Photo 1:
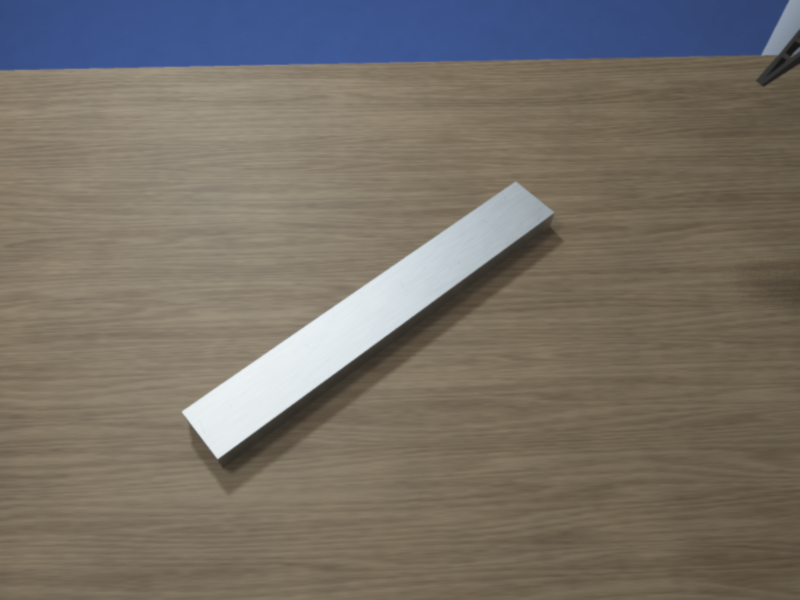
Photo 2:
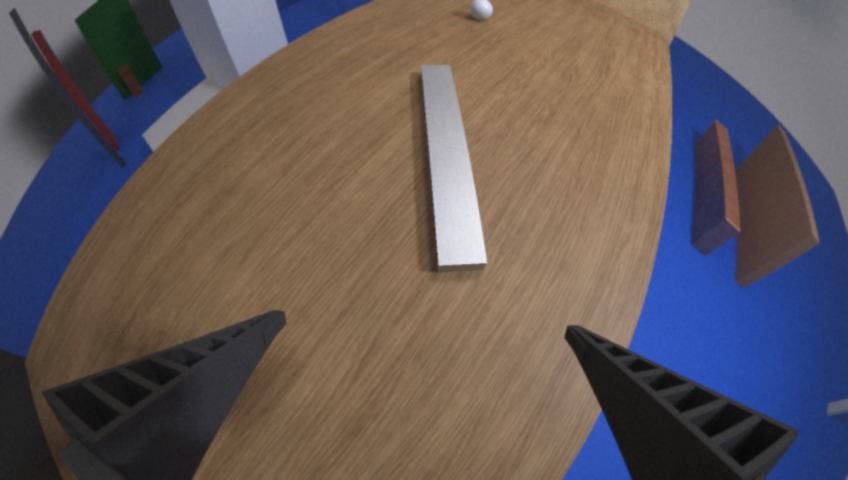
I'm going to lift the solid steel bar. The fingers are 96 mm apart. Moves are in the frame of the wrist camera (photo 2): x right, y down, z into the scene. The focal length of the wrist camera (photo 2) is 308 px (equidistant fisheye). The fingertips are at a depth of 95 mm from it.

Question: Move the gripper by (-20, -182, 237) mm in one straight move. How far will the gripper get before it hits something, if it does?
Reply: About 275 mm

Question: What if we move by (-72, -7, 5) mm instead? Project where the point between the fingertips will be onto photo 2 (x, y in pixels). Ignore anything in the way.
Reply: (234, 297)

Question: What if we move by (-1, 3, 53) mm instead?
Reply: (422, 306)

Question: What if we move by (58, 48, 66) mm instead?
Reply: (523, 372)

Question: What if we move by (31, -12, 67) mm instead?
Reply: (481, 271)
